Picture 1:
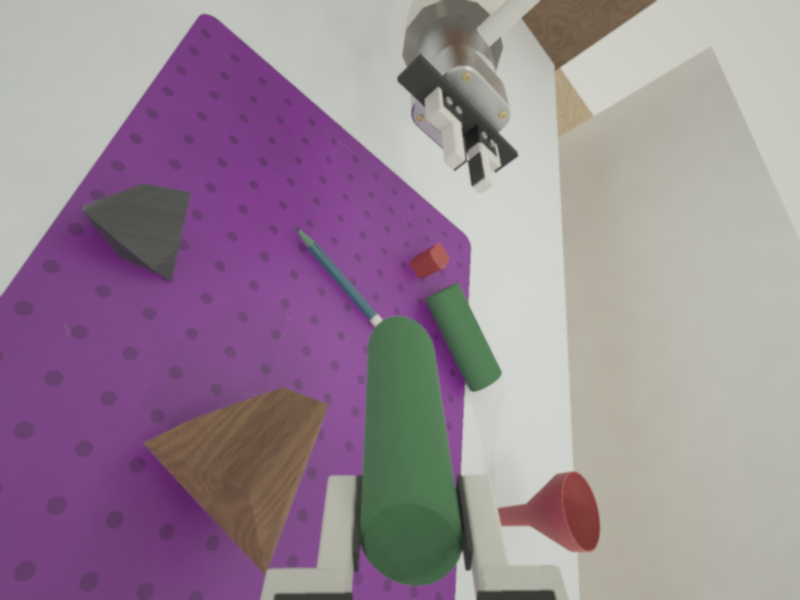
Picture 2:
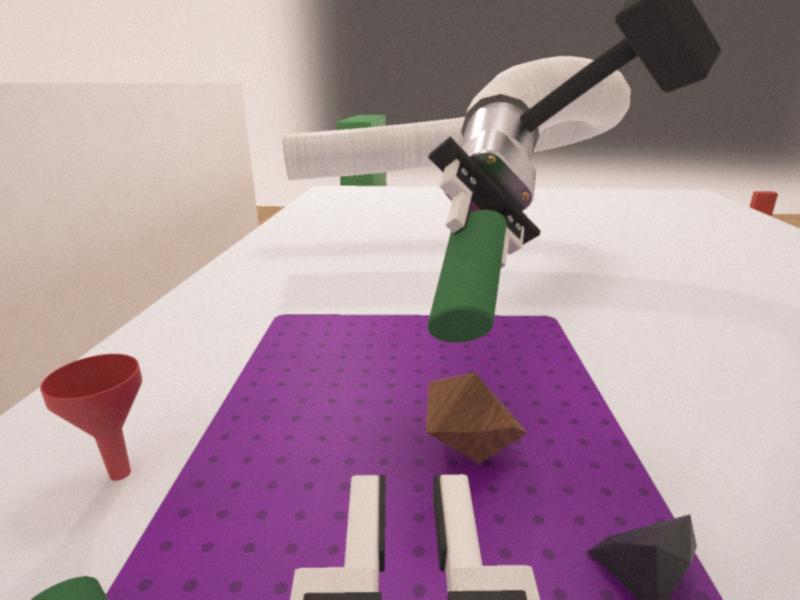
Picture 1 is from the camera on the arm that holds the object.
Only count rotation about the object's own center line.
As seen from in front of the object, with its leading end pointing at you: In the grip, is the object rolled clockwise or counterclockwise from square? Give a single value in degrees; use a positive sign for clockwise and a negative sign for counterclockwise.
11
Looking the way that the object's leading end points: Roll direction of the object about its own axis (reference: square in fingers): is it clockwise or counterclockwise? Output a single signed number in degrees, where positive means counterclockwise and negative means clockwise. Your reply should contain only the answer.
11
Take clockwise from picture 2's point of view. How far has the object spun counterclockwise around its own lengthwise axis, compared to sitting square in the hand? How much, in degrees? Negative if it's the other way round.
-11
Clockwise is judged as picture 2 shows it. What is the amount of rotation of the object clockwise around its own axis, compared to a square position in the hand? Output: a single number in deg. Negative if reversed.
11
